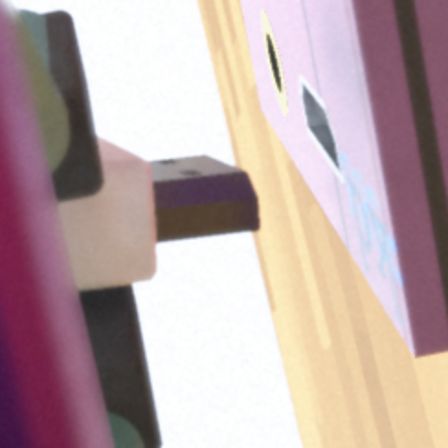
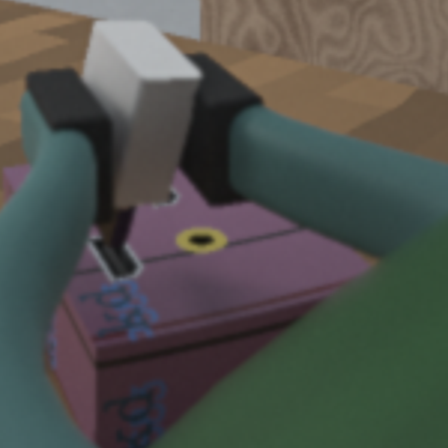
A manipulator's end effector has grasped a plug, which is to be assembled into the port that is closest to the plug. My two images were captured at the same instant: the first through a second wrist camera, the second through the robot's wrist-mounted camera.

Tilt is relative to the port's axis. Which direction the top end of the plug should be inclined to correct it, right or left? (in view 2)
It should be inclined to the left.

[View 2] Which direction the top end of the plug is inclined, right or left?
It is inclined to the right.

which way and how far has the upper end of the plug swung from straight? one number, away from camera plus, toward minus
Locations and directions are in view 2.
-9°

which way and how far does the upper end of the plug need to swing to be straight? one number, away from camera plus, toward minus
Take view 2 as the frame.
+9°

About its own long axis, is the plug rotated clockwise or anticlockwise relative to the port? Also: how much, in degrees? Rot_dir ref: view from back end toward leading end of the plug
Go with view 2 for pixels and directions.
7 degrees anticlockwise

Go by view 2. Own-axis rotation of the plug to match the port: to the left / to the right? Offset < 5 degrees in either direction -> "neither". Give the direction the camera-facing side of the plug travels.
Left

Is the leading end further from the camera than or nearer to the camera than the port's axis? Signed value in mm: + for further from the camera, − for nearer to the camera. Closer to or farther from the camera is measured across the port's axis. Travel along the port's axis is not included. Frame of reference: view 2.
-4.1
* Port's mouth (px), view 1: (319, 122)
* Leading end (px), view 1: (229, 188)
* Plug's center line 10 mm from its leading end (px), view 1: (113, 201)
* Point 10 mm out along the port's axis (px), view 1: (202, 147)
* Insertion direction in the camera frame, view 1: [0.98, -0.21, -0.06]
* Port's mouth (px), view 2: (115, 256)
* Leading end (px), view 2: (103, 220)
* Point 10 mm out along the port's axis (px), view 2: (115, 201)
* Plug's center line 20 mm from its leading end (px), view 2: (131, 110)
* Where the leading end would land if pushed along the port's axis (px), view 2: (104, 268)
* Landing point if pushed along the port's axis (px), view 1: (333, 166)
